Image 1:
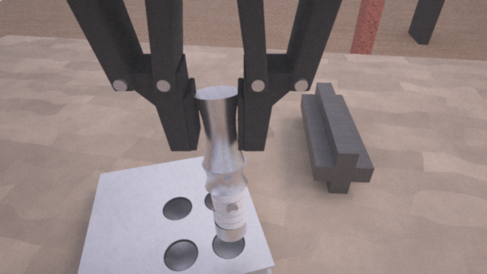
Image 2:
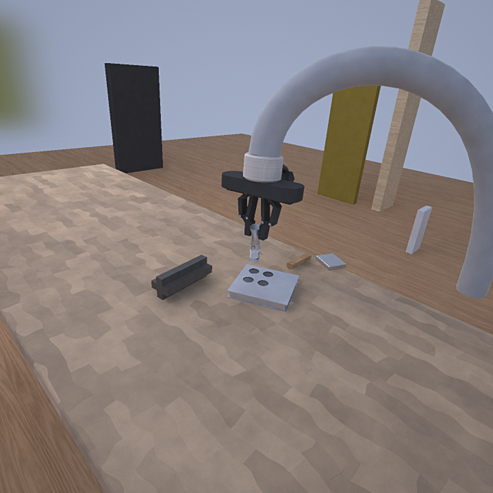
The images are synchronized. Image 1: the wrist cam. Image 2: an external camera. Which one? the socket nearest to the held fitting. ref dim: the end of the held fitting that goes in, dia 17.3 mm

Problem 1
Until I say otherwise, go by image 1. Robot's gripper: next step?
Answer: Swing the held fitting's top 11.6° to the near side, pivoting on its tip. Move the held fitting 0.0023 m left and 0.0056 m to the far side. Then slide it straight in.
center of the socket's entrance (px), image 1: (228, 243)
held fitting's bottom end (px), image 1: (231, 230)
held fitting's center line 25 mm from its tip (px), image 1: (227, 193)
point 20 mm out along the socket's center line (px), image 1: (226, 223)
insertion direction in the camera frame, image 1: [0.02, 0.80, 0.60]
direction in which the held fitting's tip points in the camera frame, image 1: [0.06, 0.90, 0.43]
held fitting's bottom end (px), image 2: (254, 260)
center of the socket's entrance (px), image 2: (254, 271)
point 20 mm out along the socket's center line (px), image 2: (254, 262)
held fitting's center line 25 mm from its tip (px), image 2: (255, 250)
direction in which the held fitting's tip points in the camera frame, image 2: [0.01, 0.80, 0.60]
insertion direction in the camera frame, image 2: [-0.06, 0.90, 0.44]
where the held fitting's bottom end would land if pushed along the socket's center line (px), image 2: (254, 269)
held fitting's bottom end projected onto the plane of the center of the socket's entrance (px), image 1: (233, 251)
